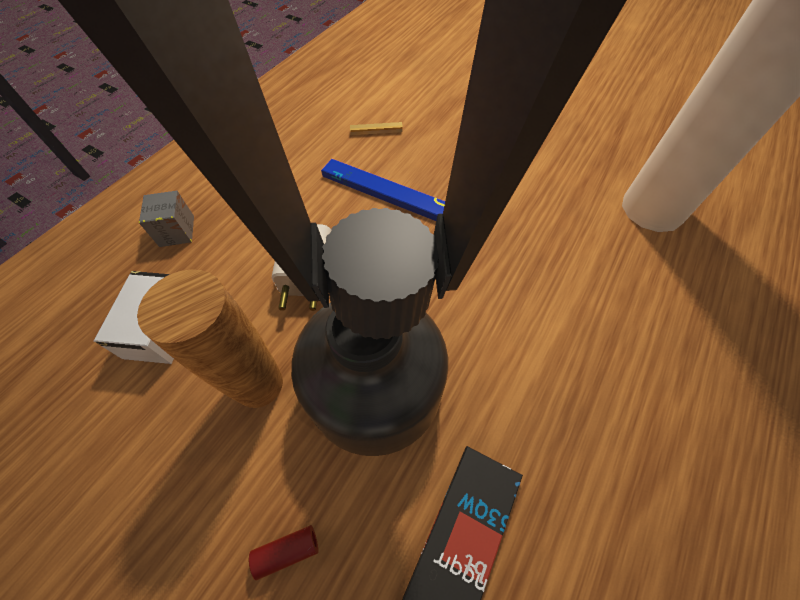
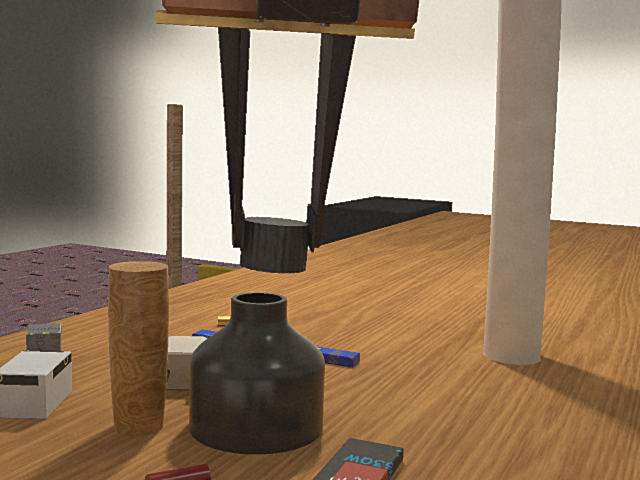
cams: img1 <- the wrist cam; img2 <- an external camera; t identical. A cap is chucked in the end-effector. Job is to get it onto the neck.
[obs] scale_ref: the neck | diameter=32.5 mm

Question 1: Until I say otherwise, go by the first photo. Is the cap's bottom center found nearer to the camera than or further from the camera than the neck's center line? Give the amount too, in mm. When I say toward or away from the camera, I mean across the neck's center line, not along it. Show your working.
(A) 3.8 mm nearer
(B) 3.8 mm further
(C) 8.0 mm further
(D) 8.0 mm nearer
The first photo: bottom at (380, 293), neck at (363, 326)
The second photo: bottom at (272, 266), neck at (259, 298)
Let g be the gap along the axis, d the offset away from the first photo's camera, and s the offset to the right in the first photo
s ≈ 8.3 mm
In the first photo it looks 11.0 mm out along the axis: 0.46 g + 0.89 d - 0.05 s = 11.0
In the second photo it looks 18.1 mm out along the axis: 0.97 g + 0.22 d + 0.04 s = 18.1
Solving: g = 17.5 mm, d = 3.8 mm
So: B

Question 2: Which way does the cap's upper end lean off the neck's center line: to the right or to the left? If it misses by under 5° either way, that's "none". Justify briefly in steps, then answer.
Bottom at (380, 293)
20 mm back along its center line: (381, 263)
If it were straight, that would be at (377, 263)
The difference has a component of 3.6 px to the right
At about 2.91 px/mm, that's 3.6 / 2.91 = 1.2 mm
Its upper end leans asin(1.2 / 20) = 3° that way, so its bottom points to the left
So: none

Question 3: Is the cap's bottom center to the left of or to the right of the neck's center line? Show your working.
Bottom at (380, 293), neck at (363, 326)
Gap along the axis ≈ 17.4 mm
Pushed straight on, it lands at (382, 315)
Its miss has a component of 19.6 px to the right
Scale that way ≈ 2.38 px/mm
Offset = 19.6 / 2.38 = 8.2 mm
So: right

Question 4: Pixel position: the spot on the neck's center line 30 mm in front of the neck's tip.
(356, 287)

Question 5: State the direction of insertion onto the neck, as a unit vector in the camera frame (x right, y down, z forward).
[0.00, 0.51, 0.86]

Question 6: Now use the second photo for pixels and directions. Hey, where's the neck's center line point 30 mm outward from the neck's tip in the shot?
(260, 246)

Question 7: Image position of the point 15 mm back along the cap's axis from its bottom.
(275, 241)

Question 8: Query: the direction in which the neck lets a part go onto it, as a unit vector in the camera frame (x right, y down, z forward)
[-0.03, 0.99, 0.15]

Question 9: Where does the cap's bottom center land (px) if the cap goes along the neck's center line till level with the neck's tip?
(272, 296)

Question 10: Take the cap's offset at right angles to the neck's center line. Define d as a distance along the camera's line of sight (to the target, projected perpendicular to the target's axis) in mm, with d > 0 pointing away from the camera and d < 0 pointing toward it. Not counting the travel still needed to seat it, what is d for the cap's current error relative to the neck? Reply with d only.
5.5

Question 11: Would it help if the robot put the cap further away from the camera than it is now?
No
